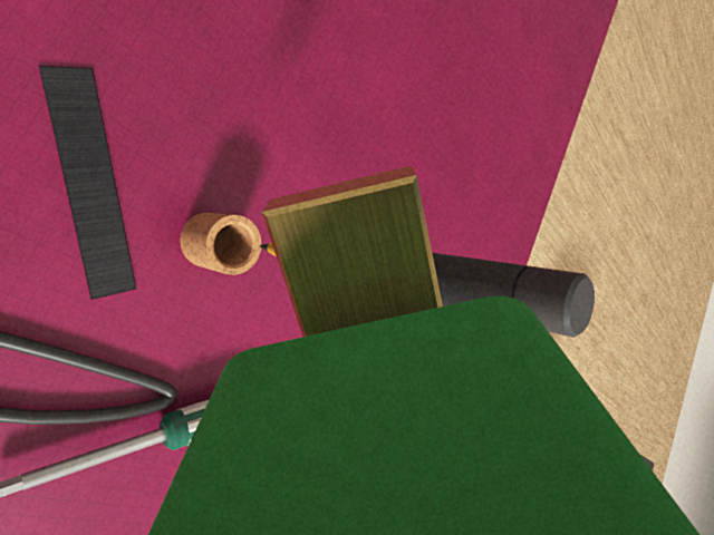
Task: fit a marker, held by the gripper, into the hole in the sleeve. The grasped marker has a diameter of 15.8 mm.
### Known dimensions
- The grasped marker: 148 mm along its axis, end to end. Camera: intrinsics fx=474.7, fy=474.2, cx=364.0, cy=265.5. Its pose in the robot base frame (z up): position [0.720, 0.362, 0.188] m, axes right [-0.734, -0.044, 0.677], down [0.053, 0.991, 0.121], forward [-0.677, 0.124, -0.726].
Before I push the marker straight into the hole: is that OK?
Yes. It's lined up and straight, so push it straight in.
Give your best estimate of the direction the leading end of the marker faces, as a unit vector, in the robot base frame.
[0.00, -0.01, -1.00]
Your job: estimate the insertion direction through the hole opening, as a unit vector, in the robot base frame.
[0.00, 0.00, -1.00]
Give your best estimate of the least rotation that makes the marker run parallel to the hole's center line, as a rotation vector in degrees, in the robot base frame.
[0, 0, 0]
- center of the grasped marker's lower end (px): (261, 246)
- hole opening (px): (234, 245)
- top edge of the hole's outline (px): (238, 224)
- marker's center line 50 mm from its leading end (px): (328, 258)
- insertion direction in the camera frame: [-0.68, -0.12, 0.73]
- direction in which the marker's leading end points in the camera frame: [-0.68, -0.13, 0.72]
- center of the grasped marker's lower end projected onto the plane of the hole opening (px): (233, 241)
